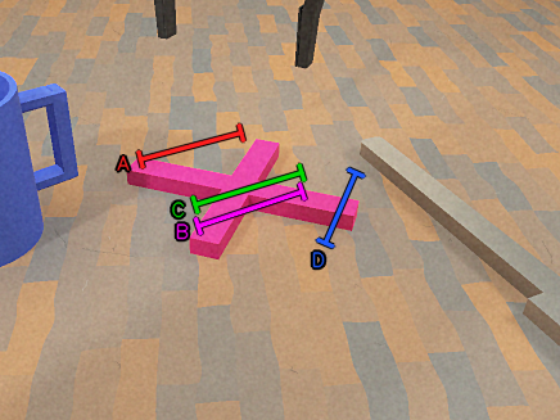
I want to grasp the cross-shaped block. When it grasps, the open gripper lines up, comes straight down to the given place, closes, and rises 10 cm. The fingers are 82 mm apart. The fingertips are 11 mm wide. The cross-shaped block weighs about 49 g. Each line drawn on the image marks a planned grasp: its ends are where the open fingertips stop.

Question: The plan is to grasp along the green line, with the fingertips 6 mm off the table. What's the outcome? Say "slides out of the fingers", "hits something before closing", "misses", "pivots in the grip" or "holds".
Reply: holds
